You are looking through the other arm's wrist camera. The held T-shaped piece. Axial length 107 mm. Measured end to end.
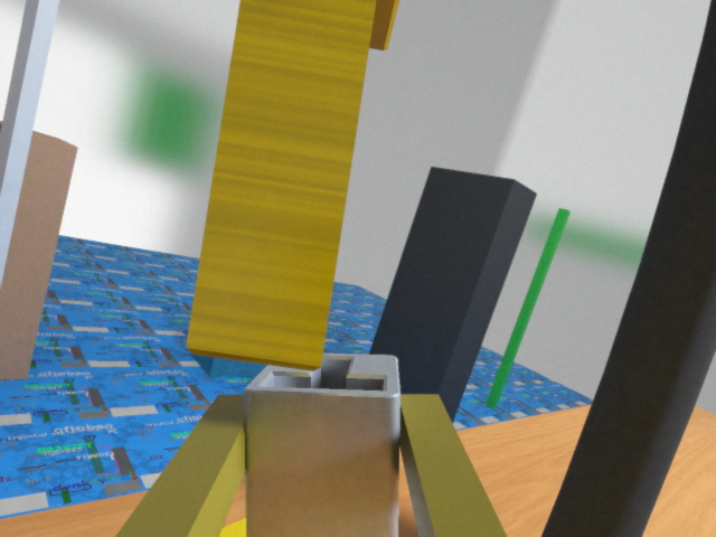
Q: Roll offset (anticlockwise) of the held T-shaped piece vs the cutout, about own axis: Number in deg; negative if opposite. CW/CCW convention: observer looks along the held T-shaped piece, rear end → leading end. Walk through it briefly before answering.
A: Across its leading end, its midline runs from (210,345) to (315,360)
Matched to the cutout, that would run from (212,344) to (314,361)
So it's rolled about 7° anticlockwise
Final answer: +7

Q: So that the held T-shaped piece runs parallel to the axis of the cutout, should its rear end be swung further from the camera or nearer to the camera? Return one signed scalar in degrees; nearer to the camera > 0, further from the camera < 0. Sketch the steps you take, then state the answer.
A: If it were straight, the held T-shaped piece would be seen about 76° from end-on
It's seen about 80° from end-on
Its rear end leans 80 - 76 = 4° further from the camera, so its leading end points nearer to the camera
Final answer: +4

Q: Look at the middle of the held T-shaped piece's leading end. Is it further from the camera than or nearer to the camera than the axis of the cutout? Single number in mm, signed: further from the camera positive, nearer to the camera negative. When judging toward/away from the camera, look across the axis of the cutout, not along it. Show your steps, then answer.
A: Leading end at (263,353), cutout at (330,370)
Gap along the axis ≈ 6.9 mm
Pushed straight in, it lands at (263,386)
Its miss has a component of 14.1 px nearer to the camera
Scale that way ≈ 1.38 px/mm
Offset = 14.1 / 1.38 = 10.2 mm
Final answer: -10.2

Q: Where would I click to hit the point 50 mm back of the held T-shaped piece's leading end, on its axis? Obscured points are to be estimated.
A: (300,112)

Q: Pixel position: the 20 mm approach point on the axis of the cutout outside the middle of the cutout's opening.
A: (330,284)

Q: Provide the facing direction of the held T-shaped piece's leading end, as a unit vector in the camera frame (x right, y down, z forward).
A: [-0.15, 0.99, -0.02]

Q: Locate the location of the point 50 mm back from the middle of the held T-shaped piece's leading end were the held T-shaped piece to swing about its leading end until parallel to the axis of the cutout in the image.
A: (260,101)

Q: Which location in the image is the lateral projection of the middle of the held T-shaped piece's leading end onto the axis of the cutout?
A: (330,340)
